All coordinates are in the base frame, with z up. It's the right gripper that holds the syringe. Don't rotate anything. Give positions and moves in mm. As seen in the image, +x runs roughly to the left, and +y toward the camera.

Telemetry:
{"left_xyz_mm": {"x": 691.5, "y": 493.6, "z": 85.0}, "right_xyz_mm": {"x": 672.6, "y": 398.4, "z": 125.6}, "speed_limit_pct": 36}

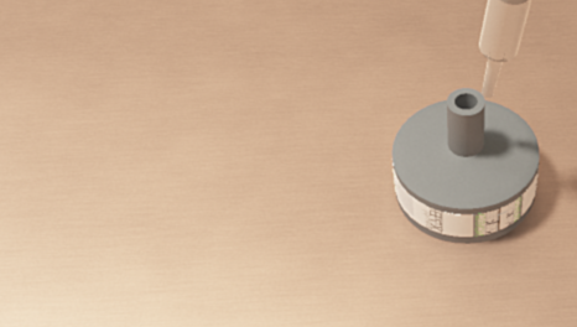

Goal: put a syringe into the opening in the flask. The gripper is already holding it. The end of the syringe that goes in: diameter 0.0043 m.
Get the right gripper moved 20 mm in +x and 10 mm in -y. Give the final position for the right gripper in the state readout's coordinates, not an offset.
{"x": 692.6, "y": 388.4, "z": 125.6}
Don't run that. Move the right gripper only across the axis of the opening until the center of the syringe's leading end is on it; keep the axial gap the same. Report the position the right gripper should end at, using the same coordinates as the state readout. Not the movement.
{"x": 678.9, "y": 398.4, "z": 125.6}
